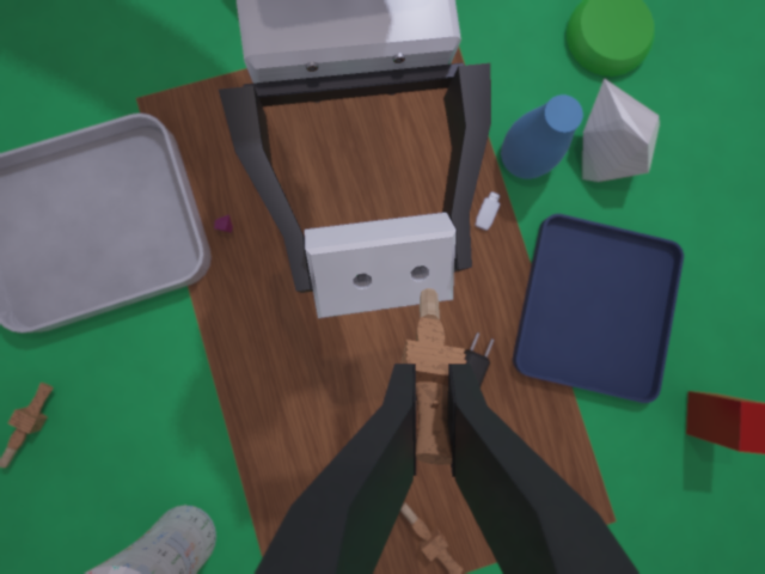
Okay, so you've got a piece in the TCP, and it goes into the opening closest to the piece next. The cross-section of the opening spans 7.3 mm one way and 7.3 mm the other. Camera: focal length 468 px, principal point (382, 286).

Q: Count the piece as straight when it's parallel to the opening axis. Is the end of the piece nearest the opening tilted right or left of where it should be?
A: right
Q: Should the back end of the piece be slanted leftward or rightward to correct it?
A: It should be slanted rightward.
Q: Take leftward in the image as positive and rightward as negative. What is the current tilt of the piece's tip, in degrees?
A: -12°
